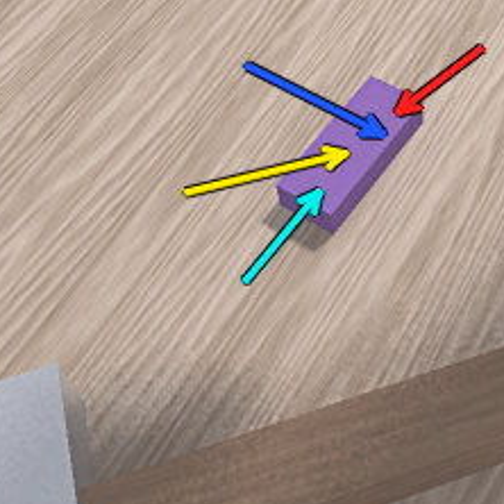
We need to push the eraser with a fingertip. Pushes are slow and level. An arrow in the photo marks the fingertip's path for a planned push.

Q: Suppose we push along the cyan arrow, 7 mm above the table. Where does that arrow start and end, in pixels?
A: From [245, 280] to [318, 192]

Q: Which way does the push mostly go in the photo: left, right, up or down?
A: up

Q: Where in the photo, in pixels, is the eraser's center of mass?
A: [353, 152]

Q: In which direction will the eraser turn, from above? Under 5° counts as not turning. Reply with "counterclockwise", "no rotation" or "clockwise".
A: no rotation
